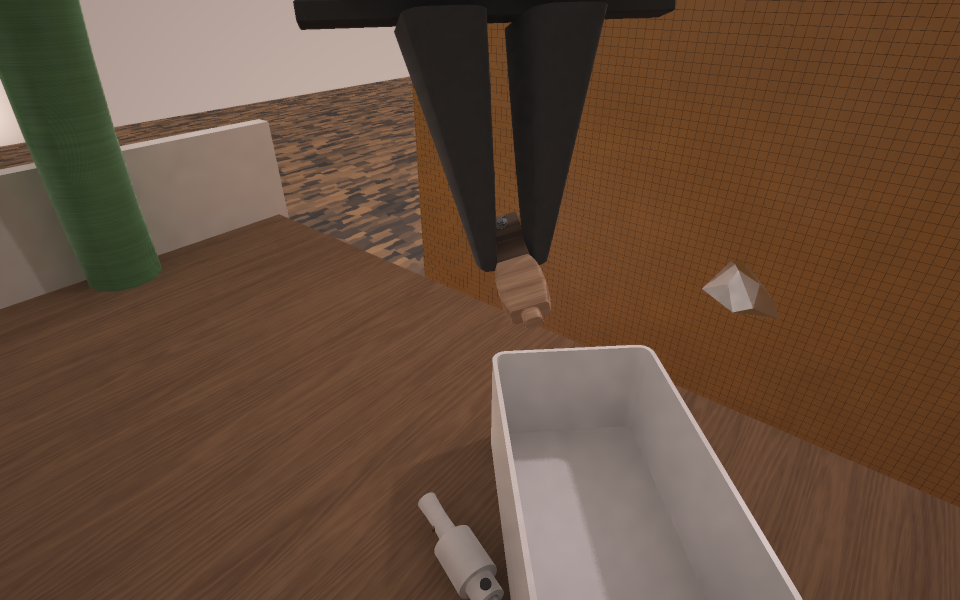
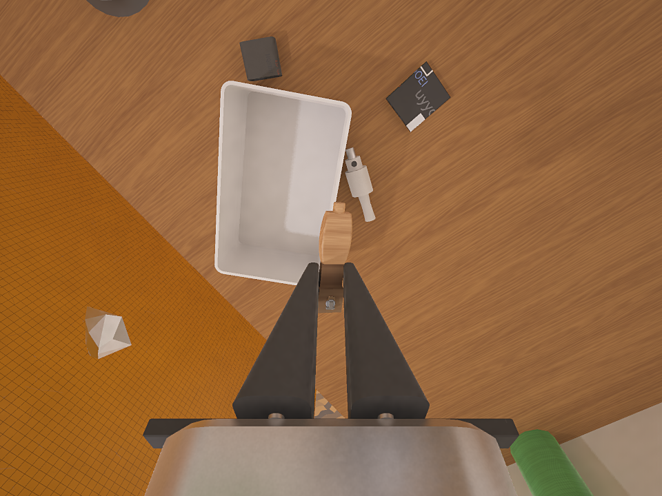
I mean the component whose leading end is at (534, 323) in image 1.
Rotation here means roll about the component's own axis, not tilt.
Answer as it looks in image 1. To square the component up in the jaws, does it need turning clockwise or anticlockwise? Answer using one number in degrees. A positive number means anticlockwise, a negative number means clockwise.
-16

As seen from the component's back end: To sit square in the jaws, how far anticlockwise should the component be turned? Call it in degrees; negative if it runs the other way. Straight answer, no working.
16
